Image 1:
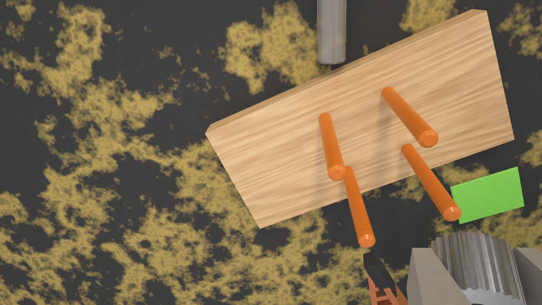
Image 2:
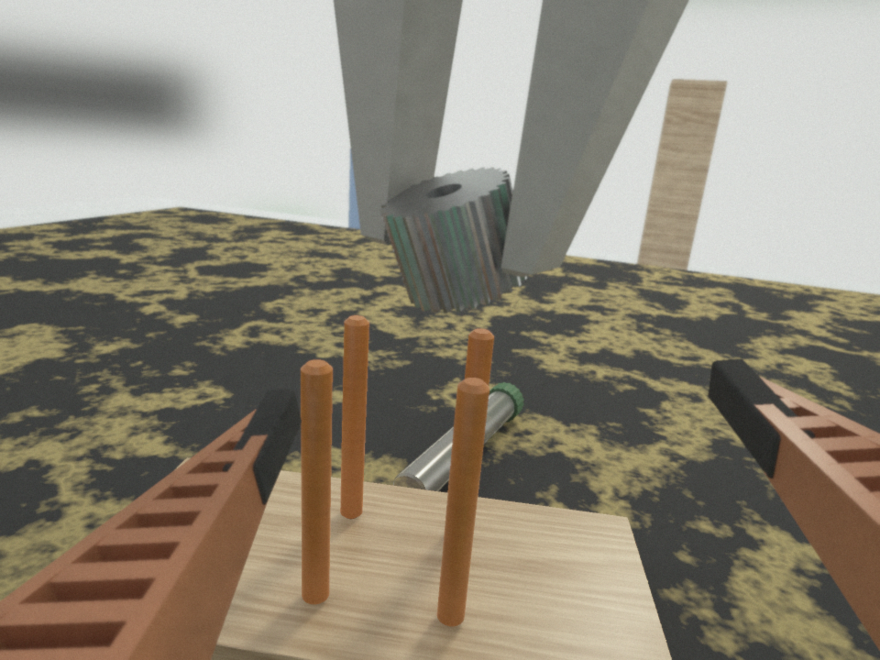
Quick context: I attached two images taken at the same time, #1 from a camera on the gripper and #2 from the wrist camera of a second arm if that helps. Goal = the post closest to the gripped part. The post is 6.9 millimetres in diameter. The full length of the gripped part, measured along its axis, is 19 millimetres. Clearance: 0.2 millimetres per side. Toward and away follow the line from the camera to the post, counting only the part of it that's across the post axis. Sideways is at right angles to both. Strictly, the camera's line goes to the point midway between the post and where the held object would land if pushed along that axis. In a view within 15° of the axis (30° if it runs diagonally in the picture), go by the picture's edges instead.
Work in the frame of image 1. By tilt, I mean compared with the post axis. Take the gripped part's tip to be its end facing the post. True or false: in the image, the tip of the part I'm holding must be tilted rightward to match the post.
False
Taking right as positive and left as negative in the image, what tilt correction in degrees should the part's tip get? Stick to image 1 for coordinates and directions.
-20°
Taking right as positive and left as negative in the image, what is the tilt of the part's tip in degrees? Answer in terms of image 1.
20°
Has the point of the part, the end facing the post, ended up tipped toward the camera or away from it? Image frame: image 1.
Toward the camera
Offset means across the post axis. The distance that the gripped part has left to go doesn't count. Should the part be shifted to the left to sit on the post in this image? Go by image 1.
No
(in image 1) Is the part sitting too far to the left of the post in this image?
Yes
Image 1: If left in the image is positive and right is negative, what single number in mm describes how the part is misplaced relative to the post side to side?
+3 mm
